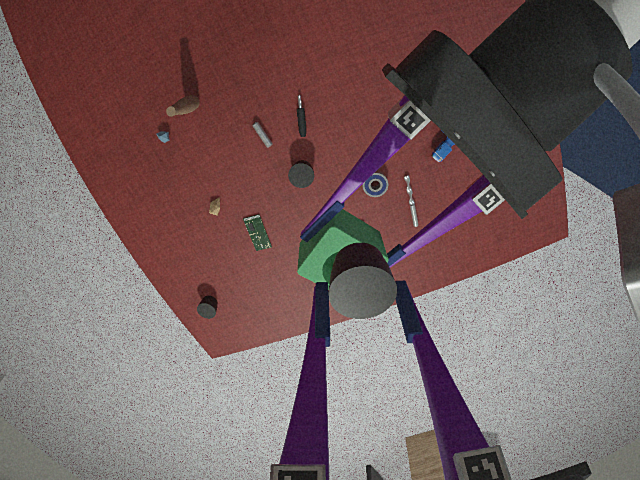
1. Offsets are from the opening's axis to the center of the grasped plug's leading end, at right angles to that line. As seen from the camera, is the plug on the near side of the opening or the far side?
near
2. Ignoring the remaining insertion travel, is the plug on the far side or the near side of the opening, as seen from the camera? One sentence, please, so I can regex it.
It is on the near side.
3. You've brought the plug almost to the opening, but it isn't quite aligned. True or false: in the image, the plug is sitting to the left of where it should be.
False
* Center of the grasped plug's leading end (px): [358, 263]
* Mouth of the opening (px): [346, 270]
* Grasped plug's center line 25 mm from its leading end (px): [362, 291]
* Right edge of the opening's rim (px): [370, 267]
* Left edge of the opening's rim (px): [322, 273]
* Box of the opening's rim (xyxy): [322, 250, 370, 289]
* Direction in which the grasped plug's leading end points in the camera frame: [0.01, -0.52, 0.86]
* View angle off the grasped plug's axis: 35 degrees
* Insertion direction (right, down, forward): [-0.01, -0.51, 0.86]
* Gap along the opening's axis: 35.8 mm
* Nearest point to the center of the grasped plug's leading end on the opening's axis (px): [350, 304]
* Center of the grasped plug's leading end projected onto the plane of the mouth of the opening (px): [353, 232]
